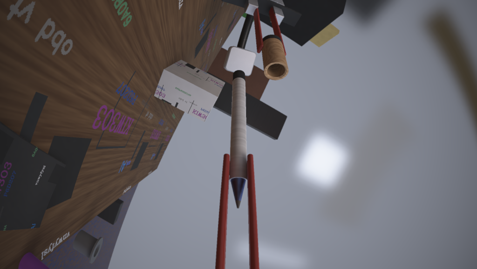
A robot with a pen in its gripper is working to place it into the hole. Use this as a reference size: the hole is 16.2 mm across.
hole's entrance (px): (276, 71)
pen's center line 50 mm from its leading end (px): (238, 118)
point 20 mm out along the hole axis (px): (278, 87)
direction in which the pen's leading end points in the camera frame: [0.00, -0.81, 0.58]
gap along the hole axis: 4.9 mm
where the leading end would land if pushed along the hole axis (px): (239, 70)

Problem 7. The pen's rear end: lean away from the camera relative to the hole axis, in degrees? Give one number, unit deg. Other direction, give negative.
-4.6

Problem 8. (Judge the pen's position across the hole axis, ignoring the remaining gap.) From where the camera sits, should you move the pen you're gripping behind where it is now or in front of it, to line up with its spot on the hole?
Behind

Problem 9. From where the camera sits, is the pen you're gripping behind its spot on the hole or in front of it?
In front

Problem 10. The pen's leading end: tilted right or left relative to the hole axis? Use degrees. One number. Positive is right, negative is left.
-0.8
